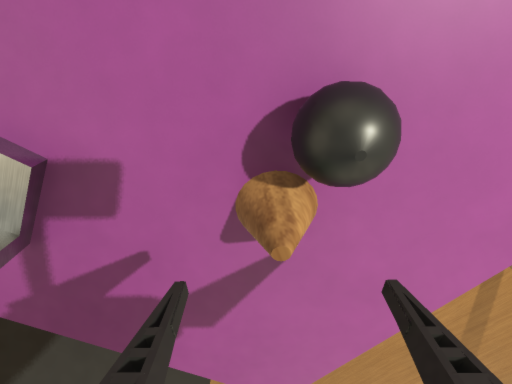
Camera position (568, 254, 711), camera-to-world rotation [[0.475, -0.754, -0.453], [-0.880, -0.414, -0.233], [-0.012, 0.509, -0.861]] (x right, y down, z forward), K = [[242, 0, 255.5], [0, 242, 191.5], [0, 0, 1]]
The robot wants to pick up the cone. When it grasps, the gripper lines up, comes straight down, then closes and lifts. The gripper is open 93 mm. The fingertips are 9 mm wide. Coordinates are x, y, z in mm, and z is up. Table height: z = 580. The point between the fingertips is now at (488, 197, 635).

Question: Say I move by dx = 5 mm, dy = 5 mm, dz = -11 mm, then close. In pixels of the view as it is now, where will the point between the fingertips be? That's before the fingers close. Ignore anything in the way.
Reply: (279, 259)

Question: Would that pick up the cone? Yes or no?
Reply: No

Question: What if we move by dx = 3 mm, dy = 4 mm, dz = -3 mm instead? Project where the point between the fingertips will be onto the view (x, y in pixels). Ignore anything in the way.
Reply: (280, 274)

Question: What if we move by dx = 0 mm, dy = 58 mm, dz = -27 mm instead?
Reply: (183, 206)

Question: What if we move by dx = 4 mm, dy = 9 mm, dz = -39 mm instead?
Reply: (269, 222)
